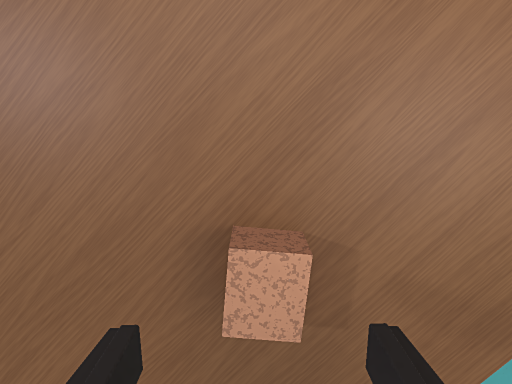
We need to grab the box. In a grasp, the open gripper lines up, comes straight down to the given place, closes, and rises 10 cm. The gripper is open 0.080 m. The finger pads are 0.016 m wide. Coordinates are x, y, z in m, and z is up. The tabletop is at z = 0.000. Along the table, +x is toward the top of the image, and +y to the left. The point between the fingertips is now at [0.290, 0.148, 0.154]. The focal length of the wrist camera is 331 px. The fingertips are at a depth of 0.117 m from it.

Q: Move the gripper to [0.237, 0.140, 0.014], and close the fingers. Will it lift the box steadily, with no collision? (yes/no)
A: yes

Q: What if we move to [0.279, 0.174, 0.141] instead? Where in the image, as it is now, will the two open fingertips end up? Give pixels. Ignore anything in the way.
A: [88, 348] and [288, 347]

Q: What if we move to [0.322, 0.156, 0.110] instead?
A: [150, 222] and [322, 221]

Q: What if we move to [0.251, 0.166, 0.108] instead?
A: [141, 353] and [296, 352]

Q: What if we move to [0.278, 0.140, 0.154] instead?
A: [166, 375] and [386, 373]

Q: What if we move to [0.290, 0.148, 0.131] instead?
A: [159, 311] and [349, 310]
